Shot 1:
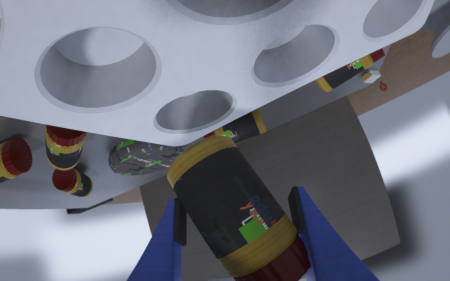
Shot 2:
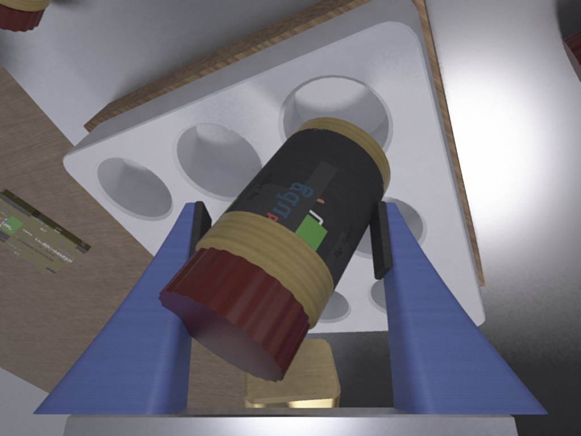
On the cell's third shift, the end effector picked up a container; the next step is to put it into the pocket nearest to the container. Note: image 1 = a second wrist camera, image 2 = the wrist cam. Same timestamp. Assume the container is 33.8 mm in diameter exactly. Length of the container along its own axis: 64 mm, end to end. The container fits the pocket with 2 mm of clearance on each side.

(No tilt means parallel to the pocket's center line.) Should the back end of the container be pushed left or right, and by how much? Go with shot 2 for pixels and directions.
Right, 16°
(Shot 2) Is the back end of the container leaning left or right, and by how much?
Left, 16°
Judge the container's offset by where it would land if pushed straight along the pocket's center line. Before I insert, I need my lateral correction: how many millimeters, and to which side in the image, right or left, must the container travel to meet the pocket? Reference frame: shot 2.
4.3 mm, left
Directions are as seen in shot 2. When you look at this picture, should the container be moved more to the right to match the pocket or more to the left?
left
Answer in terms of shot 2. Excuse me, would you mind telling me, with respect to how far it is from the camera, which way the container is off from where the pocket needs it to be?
Too near the camera
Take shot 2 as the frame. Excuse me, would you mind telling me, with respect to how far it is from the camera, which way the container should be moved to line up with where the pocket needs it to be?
Farther from the camera
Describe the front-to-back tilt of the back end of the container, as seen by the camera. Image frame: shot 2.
Leaning away from the camera
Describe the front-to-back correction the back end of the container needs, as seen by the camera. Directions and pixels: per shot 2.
Leaning toward the camera
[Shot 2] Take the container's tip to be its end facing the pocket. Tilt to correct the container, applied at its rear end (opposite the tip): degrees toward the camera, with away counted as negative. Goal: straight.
6°
